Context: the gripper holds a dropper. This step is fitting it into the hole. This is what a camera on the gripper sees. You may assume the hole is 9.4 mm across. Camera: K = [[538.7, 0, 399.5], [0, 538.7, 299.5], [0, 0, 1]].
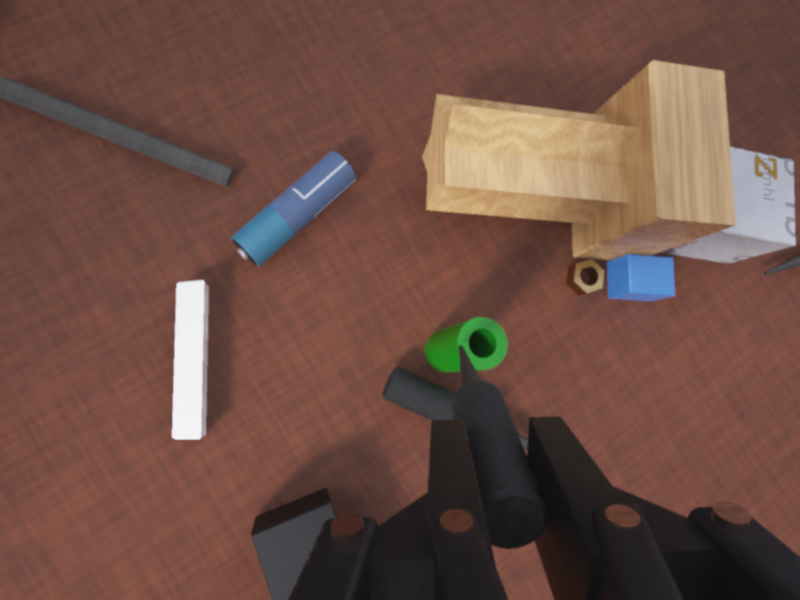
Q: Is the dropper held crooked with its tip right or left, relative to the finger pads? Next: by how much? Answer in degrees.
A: 0°
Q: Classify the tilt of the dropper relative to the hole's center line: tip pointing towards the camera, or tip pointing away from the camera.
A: Away
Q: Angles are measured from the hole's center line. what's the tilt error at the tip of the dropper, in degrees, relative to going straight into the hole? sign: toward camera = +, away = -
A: -16°
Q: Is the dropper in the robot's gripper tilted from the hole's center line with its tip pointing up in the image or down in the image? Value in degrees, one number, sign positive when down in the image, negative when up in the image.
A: -24
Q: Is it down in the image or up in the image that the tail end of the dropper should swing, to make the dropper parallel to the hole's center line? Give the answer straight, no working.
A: Up
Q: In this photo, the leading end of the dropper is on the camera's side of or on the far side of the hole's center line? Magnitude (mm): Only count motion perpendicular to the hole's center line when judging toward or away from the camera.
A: Camera's side, 8.3 mm
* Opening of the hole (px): (482,343)
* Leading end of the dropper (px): (460,347)
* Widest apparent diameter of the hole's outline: 30 px
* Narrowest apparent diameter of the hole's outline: 28 px
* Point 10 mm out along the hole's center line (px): (494,340)
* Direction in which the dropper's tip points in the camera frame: [-0.01, -0.31, 0.95]
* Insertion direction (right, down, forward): [-0.20, 0.15, 0.97]
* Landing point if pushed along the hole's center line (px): (458,347)
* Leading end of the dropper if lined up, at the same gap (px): (485,342)
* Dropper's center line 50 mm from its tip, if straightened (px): (531,332)
